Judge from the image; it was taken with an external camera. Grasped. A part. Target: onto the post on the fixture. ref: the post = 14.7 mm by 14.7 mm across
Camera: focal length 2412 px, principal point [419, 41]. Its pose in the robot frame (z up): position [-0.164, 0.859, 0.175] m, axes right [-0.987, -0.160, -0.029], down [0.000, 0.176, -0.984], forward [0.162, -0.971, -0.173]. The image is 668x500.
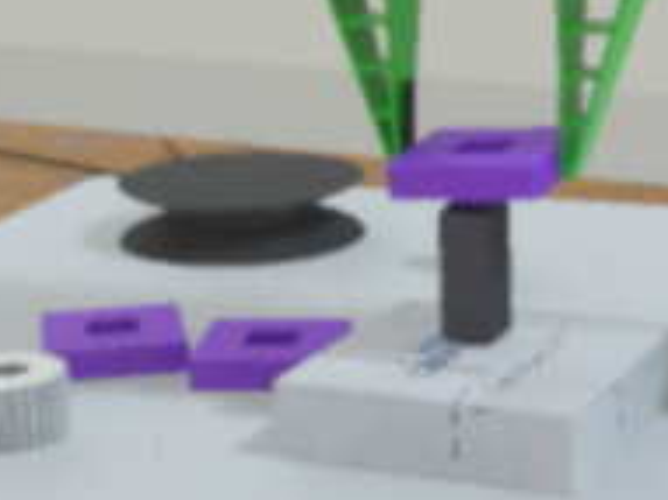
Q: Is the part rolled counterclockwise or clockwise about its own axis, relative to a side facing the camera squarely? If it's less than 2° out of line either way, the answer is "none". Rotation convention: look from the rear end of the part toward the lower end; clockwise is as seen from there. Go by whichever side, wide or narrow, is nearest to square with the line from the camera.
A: Clockwise
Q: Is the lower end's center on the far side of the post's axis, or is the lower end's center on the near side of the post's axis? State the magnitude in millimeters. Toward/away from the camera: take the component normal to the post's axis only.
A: Hard to tell from this view: somewhere between 4.0 mm to the near side and 12.0 mm to the far side. A closer look or another angle would help.
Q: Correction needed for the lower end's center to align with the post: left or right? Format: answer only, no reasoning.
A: Left
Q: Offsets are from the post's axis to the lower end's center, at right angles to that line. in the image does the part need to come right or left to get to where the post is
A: left
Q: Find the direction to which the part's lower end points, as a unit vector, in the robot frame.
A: [-0.07, -0.03, -1.00]
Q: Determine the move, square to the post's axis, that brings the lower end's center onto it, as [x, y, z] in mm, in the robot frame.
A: [3.9, -0.9, 0.0]
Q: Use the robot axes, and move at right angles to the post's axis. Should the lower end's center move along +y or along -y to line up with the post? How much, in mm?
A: Can't tell exactly from this view: somewhere between 7.0 mm -y and 7.0 mm +y. I'd look again from closer, or from another side.
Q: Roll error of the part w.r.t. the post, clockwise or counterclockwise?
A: Counterclockwise
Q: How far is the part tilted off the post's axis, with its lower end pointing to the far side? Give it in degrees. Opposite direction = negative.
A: 1
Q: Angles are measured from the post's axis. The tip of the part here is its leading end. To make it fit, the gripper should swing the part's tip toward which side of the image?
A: Left
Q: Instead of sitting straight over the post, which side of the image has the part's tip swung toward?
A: Right
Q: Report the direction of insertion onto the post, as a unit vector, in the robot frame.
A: [0.00, 0.00, -1.00]
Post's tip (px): [473, 199]
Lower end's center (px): [487, 180]
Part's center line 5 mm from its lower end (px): [485, 161]
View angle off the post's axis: 76°
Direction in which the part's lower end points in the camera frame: [0.10, 0.98, 0.19]
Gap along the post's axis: 5.6 mm
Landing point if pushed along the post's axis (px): [488, 200]
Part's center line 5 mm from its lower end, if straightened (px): [487, 161]
